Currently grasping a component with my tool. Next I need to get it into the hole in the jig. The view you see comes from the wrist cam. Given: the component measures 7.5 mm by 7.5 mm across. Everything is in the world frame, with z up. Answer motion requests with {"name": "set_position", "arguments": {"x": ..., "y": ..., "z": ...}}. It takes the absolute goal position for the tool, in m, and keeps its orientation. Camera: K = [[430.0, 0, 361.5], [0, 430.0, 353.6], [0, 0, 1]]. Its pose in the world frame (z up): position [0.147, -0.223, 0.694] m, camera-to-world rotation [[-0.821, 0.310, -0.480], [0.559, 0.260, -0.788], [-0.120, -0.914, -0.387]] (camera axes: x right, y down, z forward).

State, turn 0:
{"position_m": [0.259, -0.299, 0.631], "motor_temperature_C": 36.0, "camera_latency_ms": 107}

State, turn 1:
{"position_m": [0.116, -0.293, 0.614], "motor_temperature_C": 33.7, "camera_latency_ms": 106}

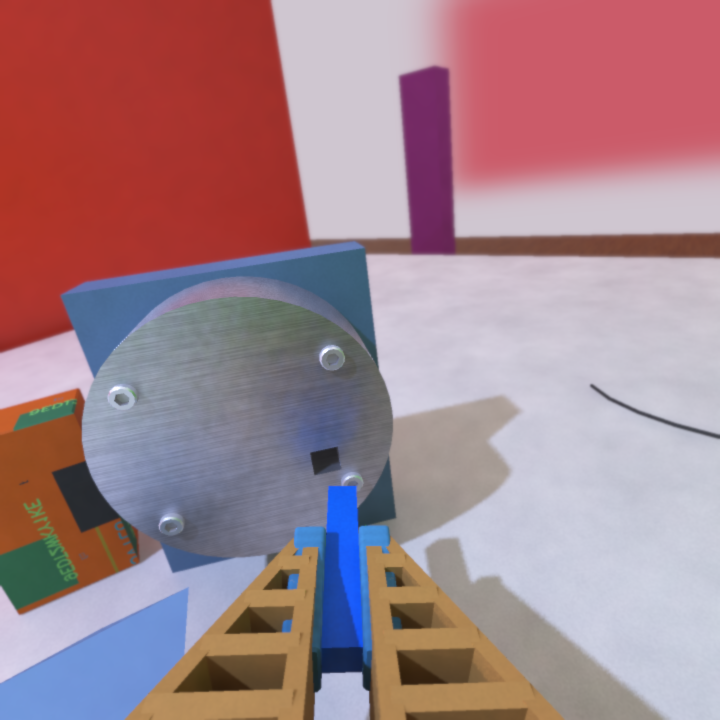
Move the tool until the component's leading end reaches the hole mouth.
{"name": "set_position", "arguments": {"x": 0.114, "y": -0.304, "z": 0.619}}
